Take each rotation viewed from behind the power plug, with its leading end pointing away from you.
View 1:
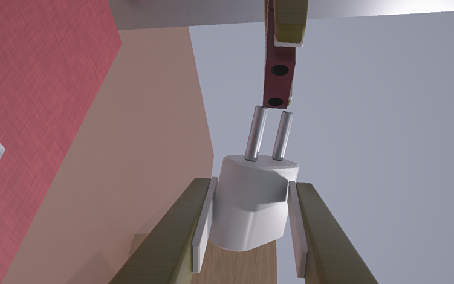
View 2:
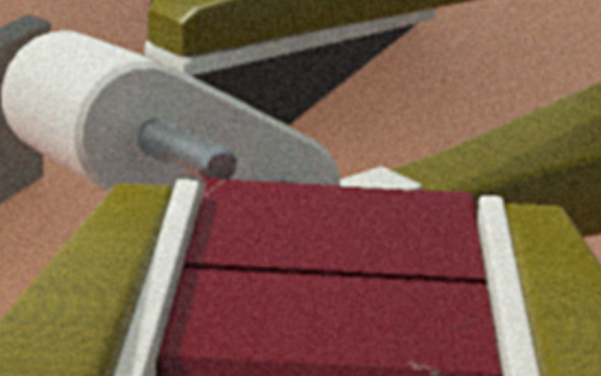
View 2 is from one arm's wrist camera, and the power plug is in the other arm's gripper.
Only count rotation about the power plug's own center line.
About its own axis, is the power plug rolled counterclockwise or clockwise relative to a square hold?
Counterclockwise

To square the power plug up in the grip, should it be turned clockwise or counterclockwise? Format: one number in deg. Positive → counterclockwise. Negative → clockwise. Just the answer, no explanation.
-32
